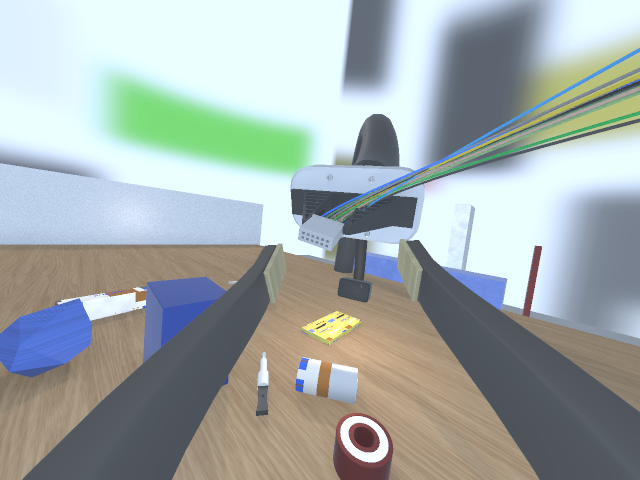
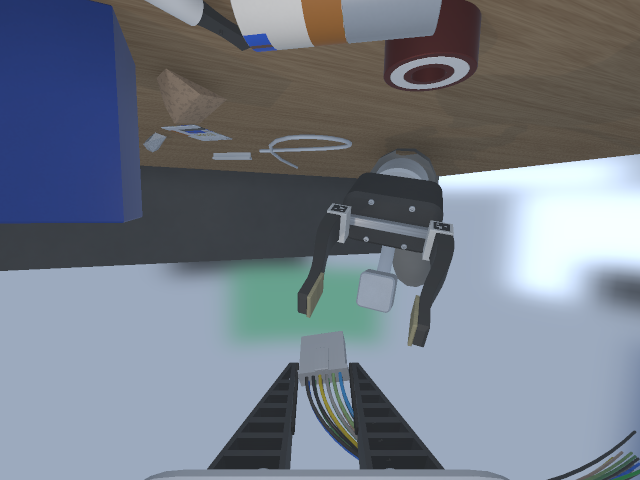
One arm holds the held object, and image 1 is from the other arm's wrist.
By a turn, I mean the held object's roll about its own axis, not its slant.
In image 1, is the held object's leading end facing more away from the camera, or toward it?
Toward
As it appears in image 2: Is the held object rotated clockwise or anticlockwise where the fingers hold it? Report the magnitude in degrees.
11° anticlockwise
